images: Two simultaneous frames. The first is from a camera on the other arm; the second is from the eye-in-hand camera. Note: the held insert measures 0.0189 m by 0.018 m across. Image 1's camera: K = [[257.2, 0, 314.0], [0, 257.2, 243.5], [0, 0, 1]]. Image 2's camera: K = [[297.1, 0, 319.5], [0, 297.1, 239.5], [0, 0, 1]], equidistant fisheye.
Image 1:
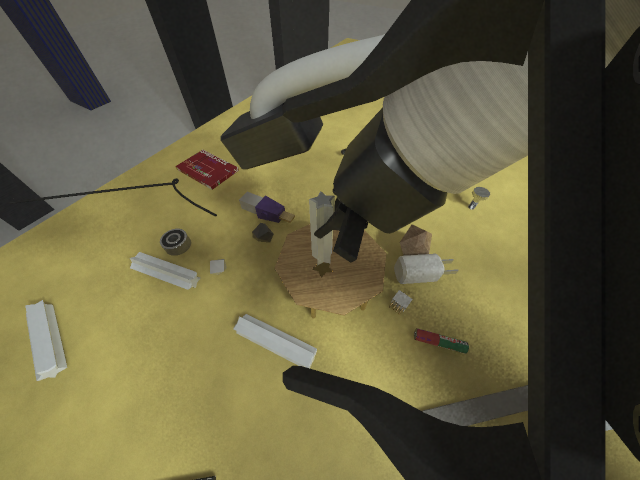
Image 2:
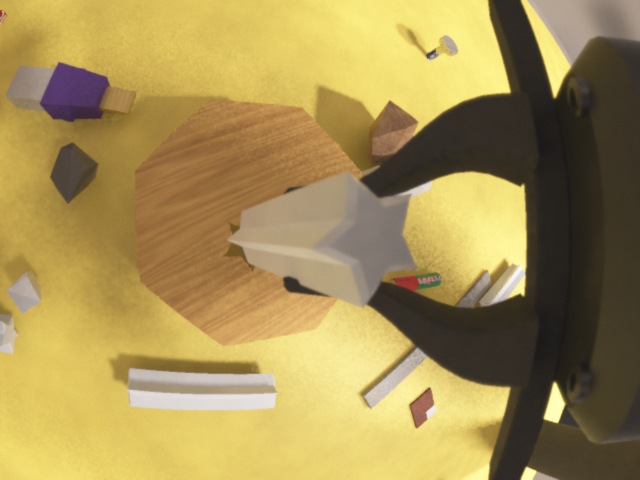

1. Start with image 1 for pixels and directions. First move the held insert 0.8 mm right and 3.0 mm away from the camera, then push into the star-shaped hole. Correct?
No. That move goes the wrong way. Roll the held insert 19° counterclockwise, as seen from its tail end. Move the held insert 0.8 mm right and 3.0 mm toward the camera. Then slide it straight in.
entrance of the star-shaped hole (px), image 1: (322, 267)
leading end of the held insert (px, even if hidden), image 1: (322, 257)
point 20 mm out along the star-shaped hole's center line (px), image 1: (323, 255)
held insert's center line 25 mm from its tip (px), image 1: (322, 241)
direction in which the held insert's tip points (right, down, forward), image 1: [0.02, 0.59, 0.81]
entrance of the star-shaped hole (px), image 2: (248, 243)
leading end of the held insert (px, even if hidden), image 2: (252, 236)
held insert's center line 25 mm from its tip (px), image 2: (271, 236)
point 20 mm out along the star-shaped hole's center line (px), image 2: (261, 243)
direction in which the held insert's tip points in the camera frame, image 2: [-0.44, -0.02, 0.90]
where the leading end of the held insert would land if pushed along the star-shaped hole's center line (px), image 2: (245, 236)
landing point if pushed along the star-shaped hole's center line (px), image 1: (322, 264)
